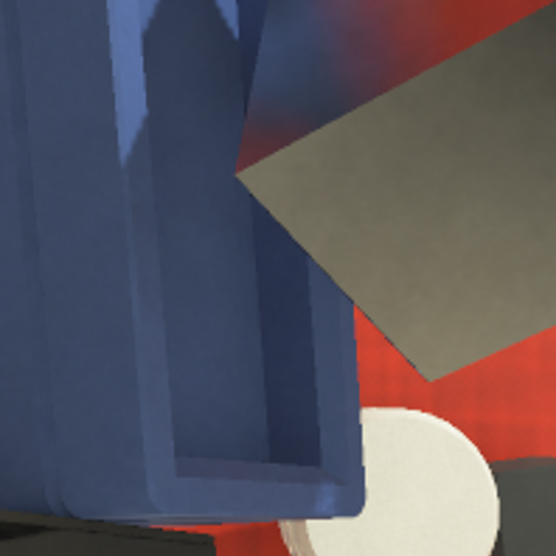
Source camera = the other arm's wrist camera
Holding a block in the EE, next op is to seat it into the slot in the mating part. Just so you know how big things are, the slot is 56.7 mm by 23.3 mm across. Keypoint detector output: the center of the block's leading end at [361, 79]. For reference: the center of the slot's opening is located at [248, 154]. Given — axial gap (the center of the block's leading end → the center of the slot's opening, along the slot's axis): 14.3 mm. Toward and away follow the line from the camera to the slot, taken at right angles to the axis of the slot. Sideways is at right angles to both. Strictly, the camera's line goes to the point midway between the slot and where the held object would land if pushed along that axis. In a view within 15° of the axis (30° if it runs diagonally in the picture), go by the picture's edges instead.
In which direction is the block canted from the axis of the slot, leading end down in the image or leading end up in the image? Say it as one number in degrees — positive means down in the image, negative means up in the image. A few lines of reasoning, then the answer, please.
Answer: Leading end at [361, 79]
10 mm back along its center line: [456, 26]
If it were straight, that would be at [464, 63]
The difference has a component of 37.8 px up in the image
At about 13.06 px/mm, that's 37.8 / 13.06 = 2.9 mm
Its rear end leans asin(2.9 / 10) = 17° that way, so its leading end points down in the image
=> 17
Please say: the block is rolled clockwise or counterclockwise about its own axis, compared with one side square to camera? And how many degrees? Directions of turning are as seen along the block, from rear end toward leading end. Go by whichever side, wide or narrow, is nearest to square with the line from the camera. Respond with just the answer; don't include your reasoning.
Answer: Counterclockwise, 25°
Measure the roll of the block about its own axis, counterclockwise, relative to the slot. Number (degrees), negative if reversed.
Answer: -37
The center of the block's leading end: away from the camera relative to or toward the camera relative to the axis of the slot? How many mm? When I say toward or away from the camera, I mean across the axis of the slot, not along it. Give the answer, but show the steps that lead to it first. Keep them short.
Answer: Leading end at [361, 79], slot at [248, 154]
Gap along the axis ≈ 14.3 mm
Pushed straight in, it lands at [221, 100]
Its miss has a component of 12.2 px toward the camera
Scale that way ≈ 6.25 px/mm
Offset = 12.2 / 6.25 = 2.0 mm
=> Toward, 2.0 mm
